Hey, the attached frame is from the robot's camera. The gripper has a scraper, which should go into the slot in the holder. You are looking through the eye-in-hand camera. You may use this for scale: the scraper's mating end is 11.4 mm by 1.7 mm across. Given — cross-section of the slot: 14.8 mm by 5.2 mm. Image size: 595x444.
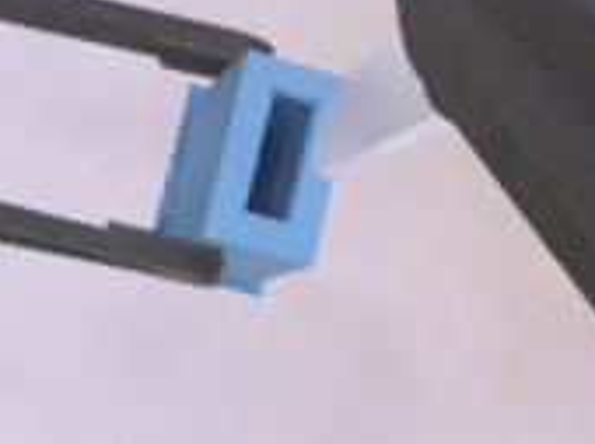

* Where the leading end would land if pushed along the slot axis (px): (263, 168)
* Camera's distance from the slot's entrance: 21.4 cm
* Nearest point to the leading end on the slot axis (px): (342, 120)
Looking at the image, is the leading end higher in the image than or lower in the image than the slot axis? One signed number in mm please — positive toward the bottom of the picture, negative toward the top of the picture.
+1.5
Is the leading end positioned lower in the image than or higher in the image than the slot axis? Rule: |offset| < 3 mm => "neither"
neither
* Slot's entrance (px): (280, 156)
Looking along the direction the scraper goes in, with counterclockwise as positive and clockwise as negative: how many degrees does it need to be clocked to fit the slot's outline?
4°
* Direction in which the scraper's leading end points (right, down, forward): [-0.05, 0.21, 0.98]
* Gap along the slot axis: 28.3 mm
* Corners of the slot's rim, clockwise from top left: (274, 91), (315, 103), (287, 222), (245, 210)
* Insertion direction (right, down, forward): [-0.05, 0.21, 0.98]
